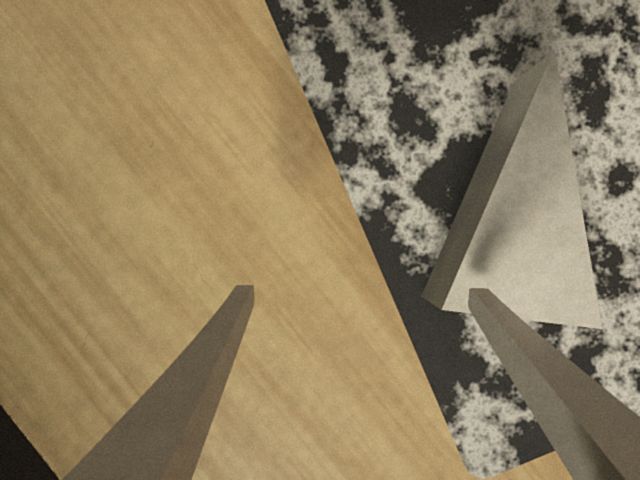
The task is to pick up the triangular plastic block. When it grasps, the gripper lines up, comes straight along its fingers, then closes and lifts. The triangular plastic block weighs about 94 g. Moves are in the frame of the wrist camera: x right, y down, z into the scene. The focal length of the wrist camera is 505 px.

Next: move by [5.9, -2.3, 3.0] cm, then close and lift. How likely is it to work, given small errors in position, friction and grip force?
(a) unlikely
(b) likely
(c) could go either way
b
